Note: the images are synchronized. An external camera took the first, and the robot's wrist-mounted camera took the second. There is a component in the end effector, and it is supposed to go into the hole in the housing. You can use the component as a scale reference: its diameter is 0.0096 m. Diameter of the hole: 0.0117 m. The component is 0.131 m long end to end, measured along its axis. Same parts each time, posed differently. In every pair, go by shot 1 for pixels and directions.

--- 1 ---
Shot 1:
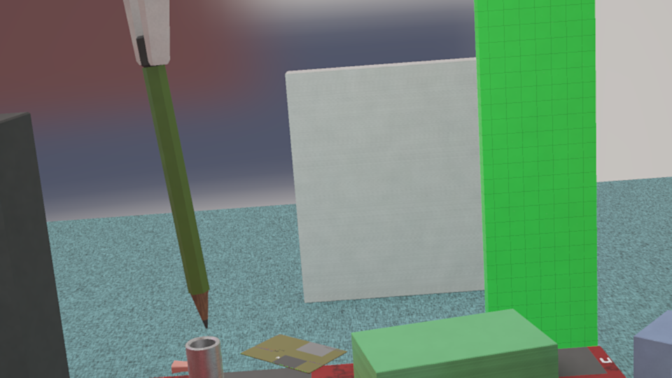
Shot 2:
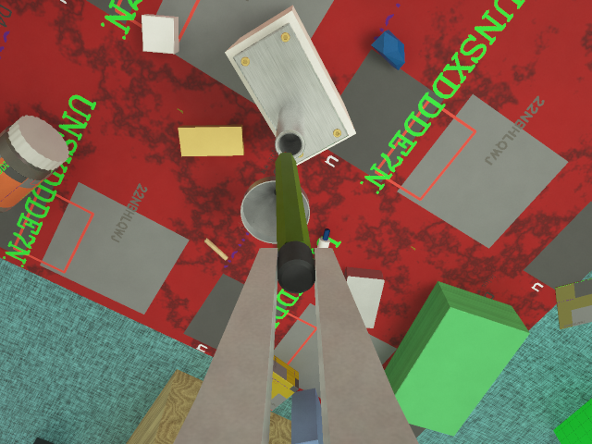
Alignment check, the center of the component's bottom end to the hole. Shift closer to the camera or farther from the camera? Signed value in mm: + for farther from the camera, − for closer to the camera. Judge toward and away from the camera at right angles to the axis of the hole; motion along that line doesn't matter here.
1.8
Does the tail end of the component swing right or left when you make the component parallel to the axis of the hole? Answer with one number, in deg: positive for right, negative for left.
5
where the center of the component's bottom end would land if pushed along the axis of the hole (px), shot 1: (208, 343)
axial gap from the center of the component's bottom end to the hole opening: 7.1 mm

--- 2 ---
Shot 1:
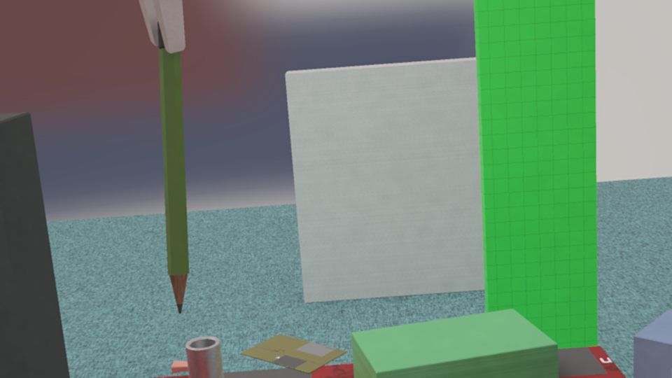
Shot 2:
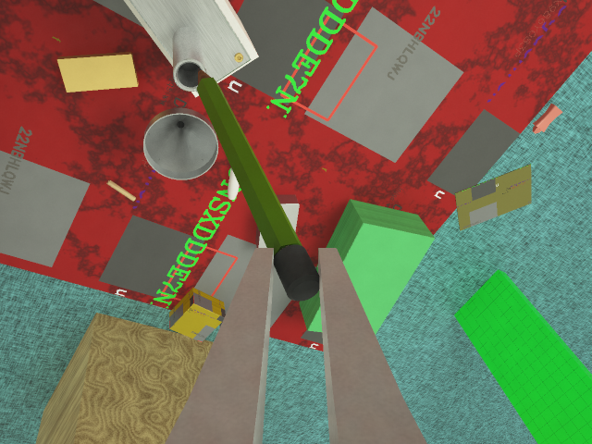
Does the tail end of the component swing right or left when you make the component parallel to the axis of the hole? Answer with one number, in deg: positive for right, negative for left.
-4
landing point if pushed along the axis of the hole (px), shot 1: (183, 344)
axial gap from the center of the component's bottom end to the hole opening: 14.6 mm
